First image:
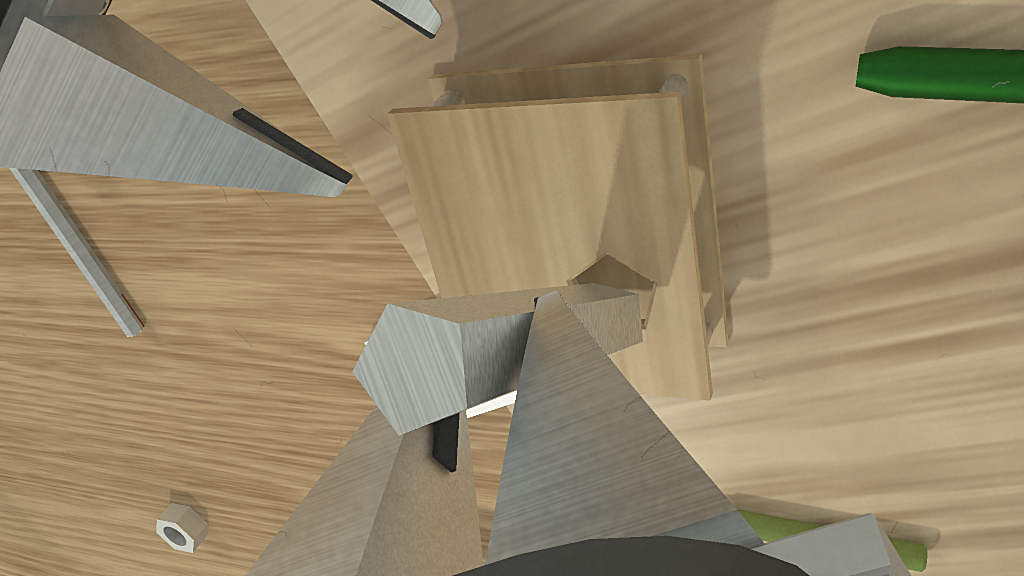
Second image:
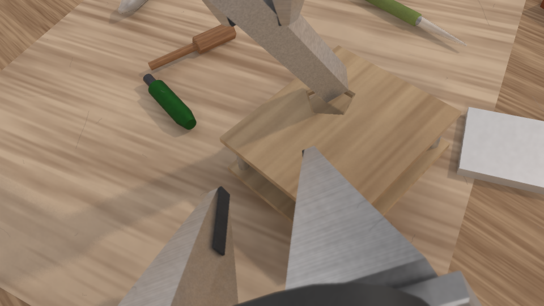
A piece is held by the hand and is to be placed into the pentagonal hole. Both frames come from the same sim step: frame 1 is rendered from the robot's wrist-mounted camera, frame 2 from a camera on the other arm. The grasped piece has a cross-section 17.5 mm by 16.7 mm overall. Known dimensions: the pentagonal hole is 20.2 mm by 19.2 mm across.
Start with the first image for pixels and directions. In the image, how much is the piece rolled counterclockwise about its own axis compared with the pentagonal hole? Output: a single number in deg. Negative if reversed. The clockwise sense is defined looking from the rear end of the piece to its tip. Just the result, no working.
24
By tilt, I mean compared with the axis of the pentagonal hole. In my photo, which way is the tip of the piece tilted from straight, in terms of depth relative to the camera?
Away from the camera
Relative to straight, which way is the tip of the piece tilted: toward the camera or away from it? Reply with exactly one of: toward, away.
away
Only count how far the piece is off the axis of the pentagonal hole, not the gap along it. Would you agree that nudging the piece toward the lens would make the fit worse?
No
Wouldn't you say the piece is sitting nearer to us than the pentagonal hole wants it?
No
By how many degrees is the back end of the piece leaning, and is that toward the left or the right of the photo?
13°, toward the left.
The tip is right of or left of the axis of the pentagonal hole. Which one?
Right
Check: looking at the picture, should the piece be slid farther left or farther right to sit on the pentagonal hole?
Farther left
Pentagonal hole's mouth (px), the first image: (612, 295)
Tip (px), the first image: (609, 320)
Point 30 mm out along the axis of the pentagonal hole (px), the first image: (572, 375)
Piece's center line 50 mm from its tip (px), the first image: (530, 339)
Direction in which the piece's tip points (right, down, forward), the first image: [0.38, -0.03, 0.92]
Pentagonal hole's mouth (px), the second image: (329, 98)
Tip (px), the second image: (331, 82)
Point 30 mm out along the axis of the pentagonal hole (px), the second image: (331, 44)
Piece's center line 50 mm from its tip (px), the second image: (278, 30)
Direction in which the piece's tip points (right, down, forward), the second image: [0.47, 0.22, 0.85]
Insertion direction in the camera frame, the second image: [0.08, 0.60, 0.79]
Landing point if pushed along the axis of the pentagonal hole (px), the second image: (330, 94)
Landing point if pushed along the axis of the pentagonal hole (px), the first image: (618, 301)
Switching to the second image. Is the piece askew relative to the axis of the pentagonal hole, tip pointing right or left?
Right
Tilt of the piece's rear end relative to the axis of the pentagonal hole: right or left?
Left
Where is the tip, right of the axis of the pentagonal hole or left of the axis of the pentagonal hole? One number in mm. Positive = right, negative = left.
0.4
